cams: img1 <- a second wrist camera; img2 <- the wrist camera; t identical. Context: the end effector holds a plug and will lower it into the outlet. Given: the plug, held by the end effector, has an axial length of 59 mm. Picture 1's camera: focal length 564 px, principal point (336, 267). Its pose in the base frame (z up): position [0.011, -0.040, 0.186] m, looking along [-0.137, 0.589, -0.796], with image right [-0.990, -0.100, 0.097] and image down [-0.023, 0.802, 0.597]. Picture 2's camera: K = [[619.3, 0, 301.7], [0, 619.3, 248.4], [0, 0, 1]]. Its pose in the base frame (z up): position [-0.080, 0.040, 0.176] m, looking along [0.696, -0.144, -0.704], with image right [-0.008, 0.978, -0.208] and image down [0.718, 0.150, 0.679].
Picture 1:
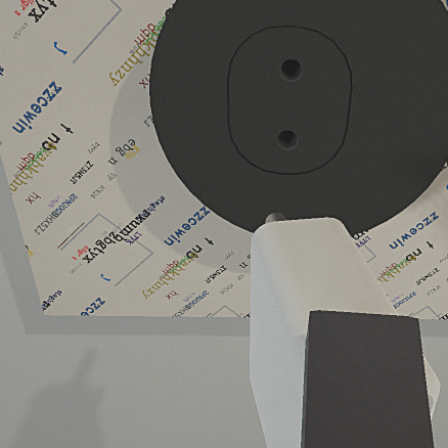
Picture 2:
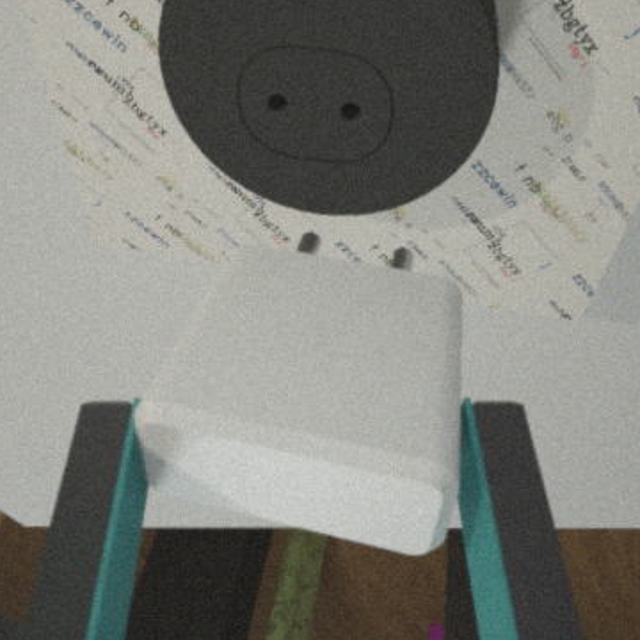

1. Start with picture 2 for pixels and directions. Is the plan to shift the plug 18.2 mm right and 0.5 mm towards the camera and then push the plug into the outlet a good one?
Not yet. That move goes the wrong way. Swing the plug's tail end 4° right and 12° away from the camera, pivoting on its tip. Move the plug 18.2 mm left and 0.5 mm towards the camera. Then push it straight in.
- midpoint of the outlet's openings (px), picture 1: (289, 106)
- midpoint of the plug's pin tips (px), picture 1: (273, 257)
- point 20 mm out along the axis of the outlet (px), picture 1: (292, 137)
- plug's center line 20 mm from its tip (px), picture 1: (296, 315)
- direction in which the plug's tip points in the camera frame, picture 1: [-0.30, -0.57, 0.77]
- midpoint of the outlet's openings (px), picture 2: (313, 108)
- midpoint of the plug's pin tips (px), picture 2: (357, 247)
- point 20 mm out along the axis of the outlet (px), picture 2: (297, 152)
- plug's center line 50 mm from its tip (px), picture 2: (301, 432)
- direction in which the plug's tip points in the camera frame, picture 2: [0.23, -0.51, 0.83]
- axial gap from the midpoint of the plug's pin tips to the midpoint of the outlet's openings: 44.2 mm
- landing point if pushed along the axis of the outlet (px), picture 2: (382, 129)
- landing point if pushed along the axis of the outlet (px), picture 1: (272, 166)
